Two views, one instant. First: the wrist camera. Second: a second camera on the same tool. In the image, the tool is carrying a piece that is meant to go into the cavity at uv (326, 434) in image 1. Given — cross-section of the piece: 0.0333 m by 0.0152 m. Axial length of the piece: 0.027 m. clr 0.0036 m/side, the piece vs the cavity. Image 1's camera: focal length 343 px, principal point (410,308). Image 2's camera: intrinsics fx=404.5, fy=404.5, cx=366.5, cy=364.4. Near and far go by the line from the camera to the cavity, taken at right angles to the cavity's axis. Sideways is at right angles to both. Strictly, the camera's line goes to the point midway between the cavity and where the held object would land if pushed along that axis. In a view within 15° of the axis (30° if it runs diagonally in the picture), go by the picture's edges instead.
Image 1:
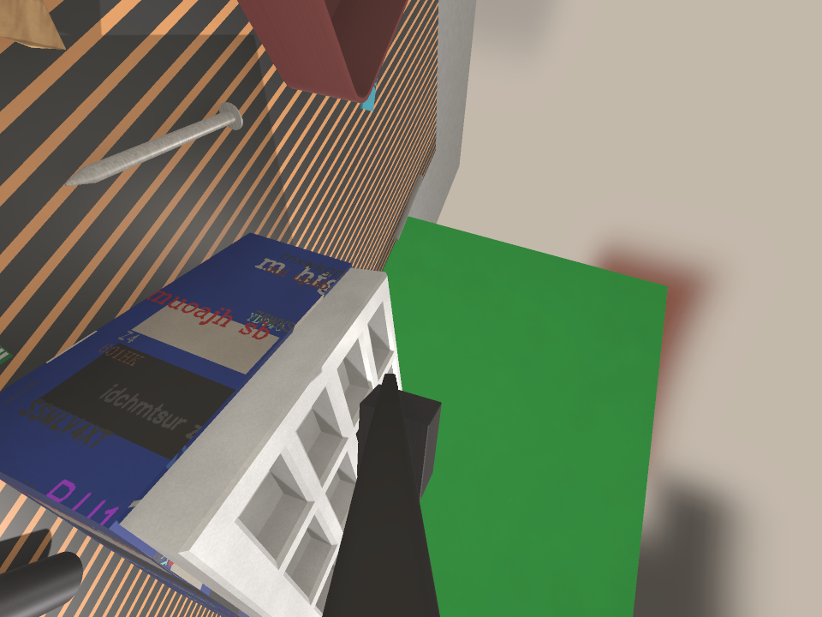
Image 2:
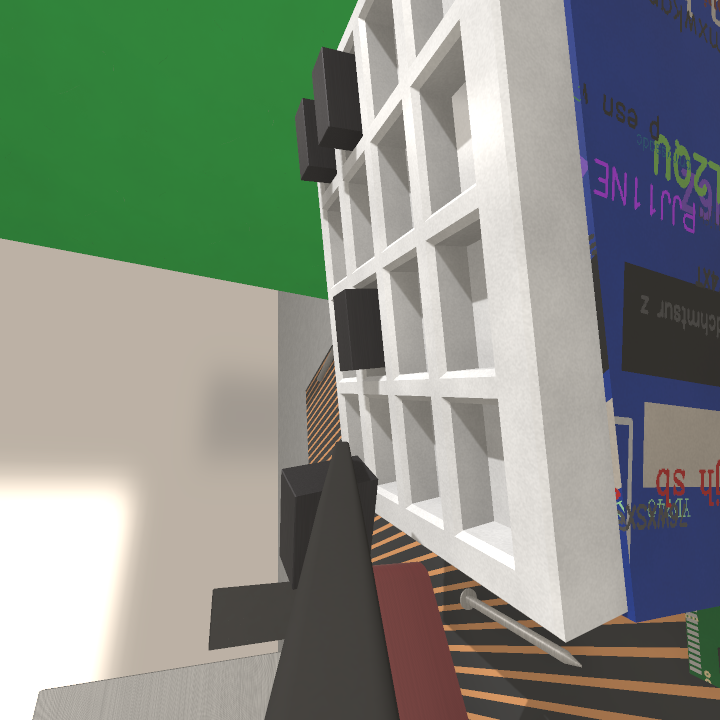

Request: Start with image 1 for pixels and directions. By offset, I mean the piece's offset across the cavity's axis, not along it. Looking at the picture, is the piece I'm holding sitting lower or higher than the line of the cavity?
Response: higher

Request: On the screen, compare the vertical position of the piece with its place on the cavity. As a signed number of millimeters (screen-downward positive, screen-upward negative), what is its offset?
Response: -7 mm

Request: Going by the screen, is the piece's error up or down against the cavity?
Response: The error is up on the screen.

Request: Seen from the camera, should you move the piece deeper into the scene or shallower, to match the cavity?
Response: Deeper

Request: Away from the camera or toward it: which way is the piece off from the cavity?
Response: toward

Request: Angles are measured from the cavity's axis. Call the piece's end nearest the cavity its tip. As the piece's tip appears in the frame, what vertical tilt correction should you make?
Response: Tip tilted down

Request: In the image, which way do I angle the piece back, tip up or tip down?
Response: Tip down

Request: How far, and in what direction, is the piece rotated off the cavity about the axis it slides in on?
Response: 20.6 degrees clockwise

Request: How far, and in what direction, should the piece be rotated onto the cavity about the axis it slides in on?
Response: 20.6 degrees counterclockwise
